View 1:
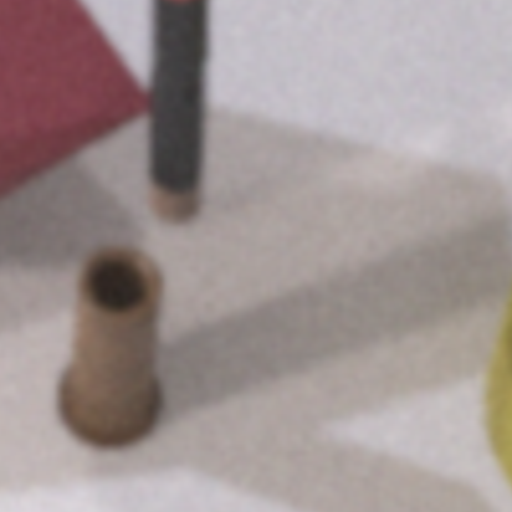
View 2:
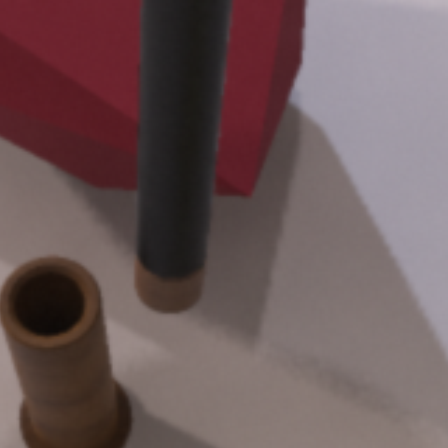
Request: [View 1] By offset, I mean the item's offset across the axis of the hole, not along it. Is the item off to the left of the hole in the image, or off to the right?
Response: It's off to the right.
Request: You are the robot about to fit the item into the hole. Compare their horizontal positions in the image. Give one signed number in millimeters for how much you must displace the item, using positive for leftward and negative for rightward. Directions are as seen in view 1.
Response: +7 mm
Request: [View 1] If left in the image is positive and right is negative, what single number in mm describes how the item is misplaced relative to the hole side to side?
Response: -7 mm
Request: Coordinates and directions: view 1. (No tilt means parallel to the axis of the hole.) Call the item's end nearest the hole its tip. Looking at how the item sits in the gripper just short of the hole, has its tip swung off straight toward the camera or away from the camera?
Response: Its tip has swung 4.8° toward the camera.
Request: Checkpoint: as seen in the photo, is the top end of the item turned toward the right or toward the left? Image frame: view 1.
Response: left
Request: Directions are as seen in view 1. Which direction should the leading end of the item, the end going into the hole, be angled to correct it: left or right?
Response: left
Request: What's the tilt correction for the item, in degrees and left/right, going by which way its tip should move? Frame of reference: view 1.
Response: 2.6° left
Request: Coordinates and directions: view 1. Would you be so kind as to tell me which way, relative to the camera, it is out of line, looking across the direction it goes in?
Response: Away from the camera
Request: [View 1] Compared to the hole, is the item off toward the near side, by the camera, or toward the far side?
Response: Toward the far side, 13 mm.
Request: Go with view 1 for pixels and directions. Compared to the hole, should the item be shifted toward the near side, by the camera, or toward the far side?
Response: Toward the near side, 13 mm.
